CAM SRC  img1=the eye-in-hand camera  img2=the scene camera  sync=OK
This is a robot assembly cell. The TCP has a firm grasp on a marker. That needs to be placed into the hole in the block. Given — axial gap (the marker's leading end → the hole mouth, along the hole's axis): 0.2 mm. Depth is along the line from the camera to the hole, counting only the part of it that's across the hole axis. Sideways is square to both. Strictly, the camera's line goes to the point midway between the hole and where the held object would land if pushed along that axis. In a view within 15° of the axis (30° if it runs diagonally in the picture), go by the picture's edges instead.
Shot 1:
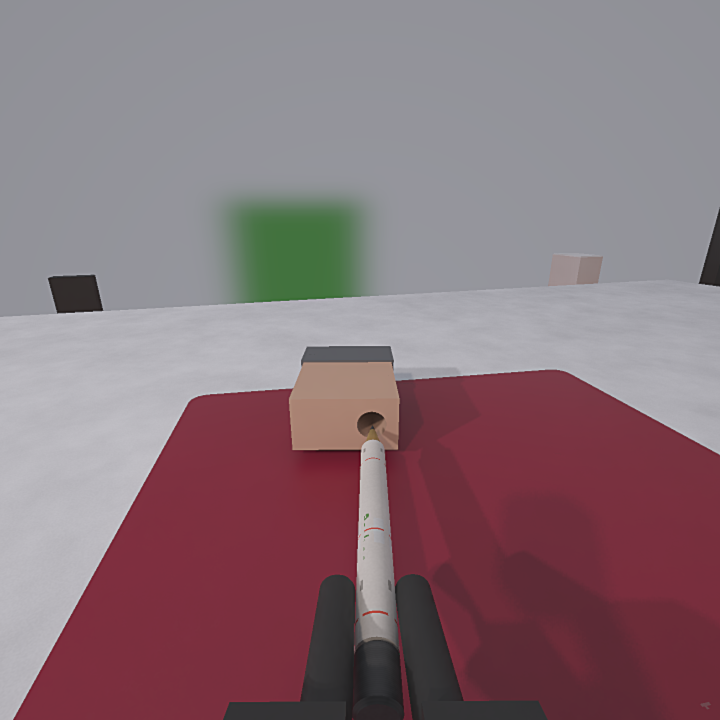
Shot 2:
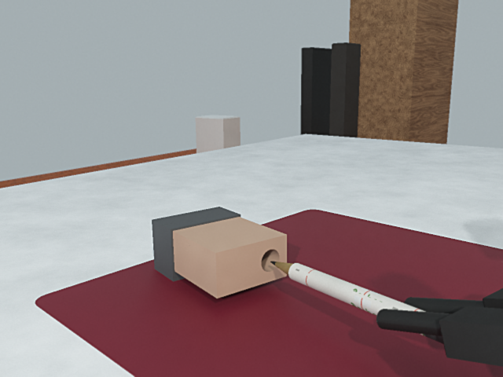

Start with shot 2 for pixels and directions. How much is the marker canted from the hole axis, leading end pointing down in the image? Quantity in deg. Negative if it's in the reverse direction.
2
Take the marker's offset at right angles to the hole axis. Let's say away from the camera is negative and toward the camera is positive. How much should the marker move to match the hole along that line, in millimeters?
+0.9 mm
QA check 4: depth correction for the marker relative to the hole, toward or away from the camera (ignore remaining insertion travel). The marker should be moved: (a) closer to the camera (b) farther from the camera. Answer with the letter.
a
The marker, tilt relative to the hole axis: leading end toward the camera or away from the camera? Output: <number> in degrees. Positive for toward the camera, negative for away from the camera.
-3
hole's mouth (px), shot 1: [371, 424]
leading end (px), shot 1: [372, 426]
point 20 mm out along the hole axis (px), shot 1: [372, 444]
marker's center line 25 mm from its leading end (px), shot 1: [372, 449]
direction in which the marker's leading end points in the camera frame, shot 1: [0.02, -0.28, 0.96]
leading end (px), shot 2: [271, 261]
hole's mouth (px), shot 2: [270, 260]
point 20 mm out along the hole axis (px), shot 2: [289, 269]
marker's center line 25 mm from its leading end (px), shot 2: [294, 271]
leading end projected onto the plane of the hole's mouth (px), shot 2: [270, 261]
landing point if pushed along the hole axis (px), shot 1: [372, 426]
